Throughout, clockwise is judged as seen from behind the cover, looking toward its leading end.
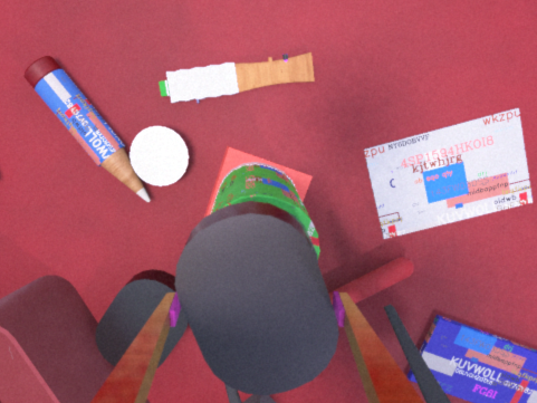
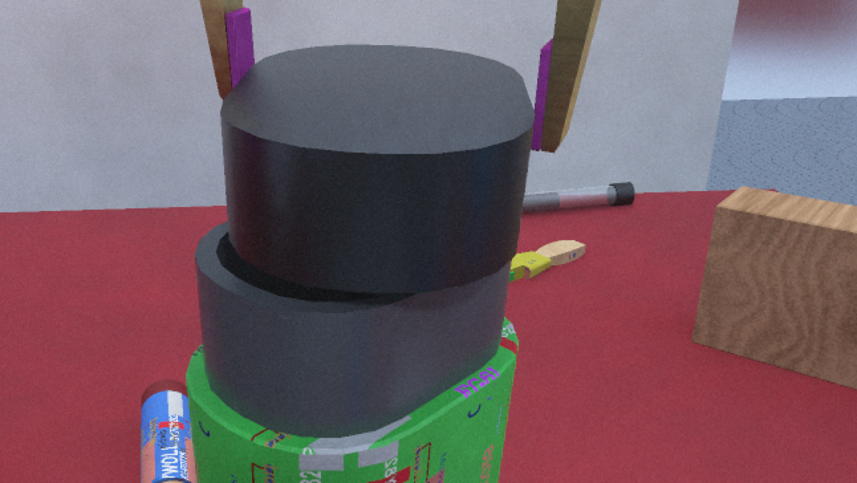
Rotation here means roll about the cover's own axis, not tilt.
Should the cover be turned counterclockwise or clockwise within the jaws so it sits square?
Clockwise
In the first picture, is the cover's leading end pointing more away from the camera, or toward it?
Away
